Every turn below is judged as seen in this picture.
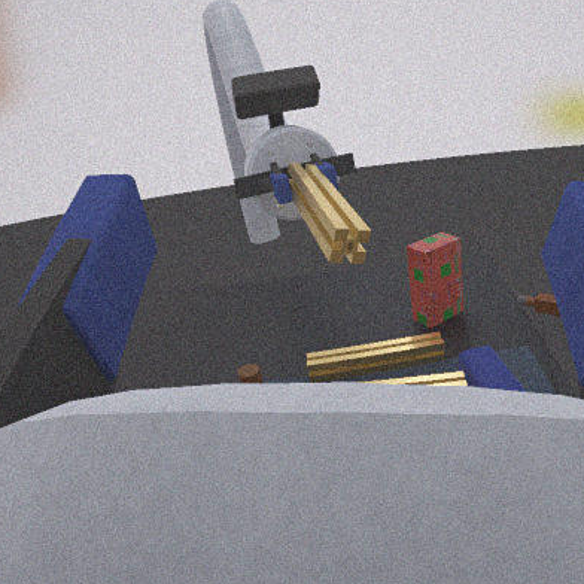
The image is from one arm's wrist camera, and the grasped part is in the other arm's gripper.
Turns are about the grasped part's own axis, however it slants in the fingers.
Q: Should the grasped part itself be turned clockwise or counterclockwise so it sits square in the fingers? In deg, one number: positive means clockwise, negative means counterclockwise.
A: -19

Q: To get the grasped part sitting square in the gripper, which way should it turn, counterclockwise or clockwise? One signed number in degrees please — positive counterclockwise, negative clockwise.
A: 19
